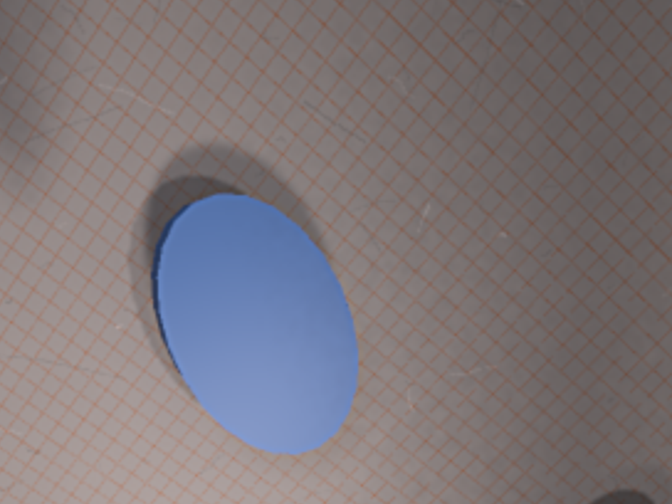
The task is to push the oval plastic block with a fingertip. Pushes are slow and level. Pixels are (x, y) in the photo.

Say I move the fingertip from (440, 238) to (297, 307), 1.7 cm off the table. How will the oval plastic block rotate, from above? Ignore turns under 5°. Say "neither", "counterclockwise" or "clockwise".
neither
